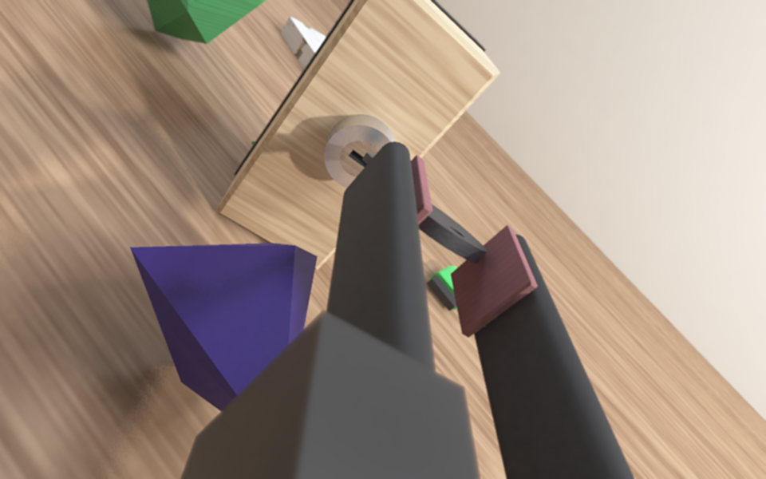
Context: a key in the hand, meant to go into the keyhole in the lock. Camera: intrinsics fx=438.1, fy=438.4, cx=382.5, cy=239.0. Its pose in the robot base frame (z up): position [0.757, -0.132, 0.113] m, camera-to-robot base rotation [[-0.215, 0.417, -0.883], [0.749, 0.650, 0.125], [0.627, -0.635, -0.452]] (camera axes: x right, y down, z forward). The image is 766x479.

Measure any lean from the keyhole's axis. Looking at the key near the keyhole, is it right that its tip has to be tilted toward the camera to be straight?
Yes
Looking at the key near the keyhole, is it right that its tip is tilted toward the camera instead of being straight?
No
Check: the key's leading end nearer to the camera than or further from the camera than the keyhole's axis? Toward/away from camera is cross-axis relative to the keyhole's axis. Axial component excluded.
Nearer
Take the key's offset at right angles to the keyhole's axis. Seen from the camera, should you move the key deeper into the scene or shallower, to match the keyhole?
Deeper
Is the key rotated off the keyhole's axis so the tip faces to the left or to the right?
Left
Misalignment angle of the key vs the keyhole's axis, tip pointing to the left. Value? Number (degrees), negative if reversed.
22
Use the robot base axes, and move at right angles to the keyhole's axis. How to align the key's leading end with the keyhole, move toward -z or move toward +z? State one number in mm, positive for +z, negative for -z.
-5.0
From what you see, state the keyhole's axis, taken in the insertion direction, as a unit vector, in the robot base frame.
[-0.96, -0.28, 0.00]
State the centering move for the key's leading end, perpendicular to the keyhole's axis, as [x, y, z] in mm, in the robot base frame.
[0.1, -0.2, -5.0]
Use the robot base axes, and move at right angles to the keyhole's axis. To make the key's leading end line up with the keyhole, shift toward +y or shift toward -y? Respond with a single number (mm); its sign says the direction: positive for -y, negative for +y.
0.2
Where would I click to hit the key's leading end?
(369, 157)
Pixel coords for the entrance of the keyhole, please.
(360, 159)
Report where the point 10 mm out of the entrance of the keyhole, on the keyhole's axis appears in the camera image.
(358, 173)
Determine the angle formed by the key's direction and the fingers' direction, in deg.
23
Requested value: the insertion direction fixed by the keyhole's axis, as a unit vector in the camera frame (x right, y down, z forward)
[0.00, -0.58, 0.81]
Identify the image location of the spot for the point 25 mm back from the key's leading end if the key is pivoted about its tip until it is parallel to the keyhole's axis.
(367, 197)
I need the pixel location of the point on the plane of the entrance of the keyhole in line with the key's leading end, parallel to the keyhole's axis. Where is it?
(369, 148)
